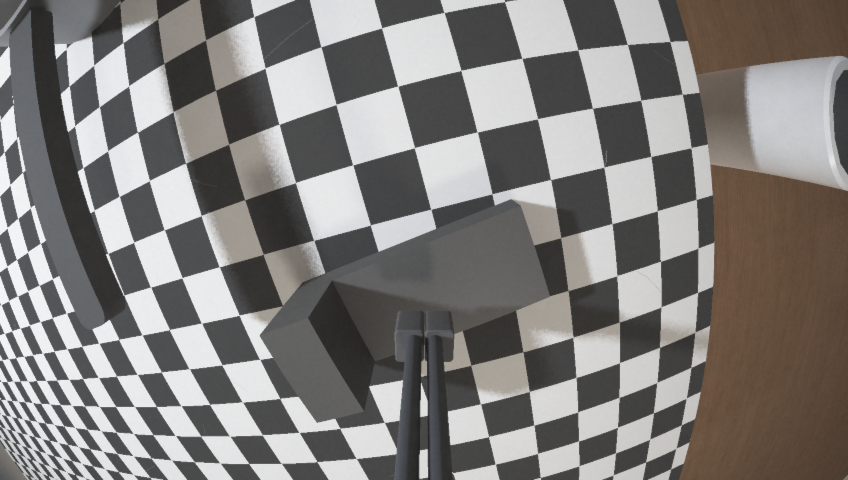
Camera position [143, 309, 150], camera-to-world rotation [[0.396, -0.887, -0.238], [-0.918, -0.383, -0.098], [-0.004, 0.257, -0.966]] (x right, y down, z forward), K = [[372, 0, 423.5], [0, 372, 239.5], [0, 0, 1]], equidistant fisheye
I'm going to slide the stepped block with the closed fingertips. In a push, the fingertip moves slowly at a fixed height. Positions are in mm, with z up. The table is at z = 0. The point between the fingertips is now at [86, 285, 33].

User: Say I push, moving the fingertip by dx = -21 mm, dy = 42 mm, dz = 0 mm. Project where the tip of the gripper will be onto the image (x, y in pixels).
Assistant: [297, 327]

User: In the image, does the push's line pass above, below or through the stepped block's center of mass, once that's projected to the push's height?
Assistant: Through it

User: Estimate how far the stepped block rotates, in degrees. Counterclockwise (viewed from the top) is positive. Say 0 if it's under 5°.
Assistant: 0
